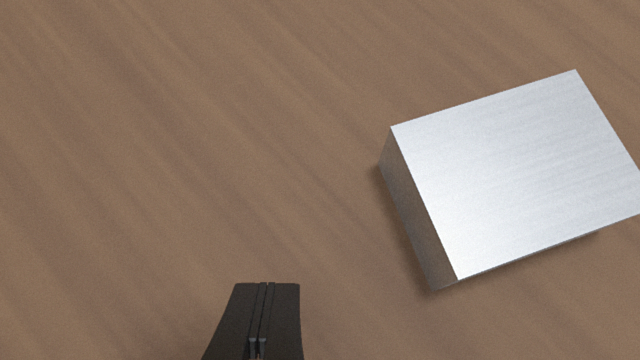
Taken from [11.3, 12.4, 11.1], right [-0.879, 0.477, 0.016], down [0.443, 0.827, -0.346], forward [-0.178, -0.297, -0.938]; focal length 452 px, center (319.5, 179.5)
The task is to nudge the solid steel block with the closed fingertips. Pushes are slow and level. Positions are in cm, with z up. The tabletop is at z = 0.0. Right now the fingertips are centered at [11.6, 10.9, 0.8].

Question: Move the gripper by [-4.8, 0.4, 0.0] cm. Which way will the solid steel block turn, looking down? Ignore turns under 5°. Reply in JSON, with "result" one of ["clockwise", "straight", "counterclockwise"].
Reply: {"result": "straight"}

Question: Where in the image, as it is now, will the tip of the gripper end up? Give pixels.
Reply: [455, 205]

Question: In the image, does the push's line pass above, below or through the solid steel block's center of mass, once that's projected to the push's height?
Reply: Through it
